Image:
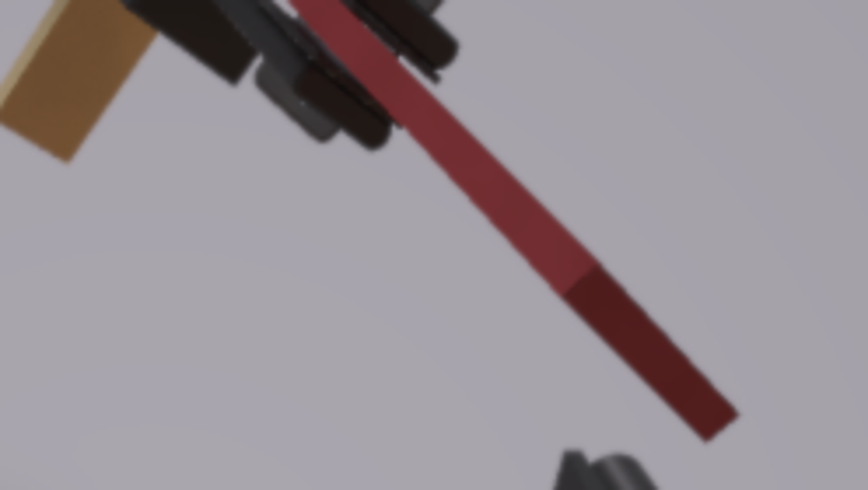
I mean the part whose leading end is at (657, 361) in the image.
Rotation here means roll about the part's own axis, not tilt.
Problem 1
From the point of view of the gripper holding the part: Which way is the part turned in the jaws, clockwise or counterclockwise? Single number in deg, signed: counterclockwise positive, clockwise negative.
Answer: 4

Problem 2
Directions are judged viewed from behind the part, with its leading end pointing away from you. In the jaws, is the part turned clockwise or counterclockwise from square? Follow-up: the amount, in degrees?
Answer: Counterclockwise, 4 degrees
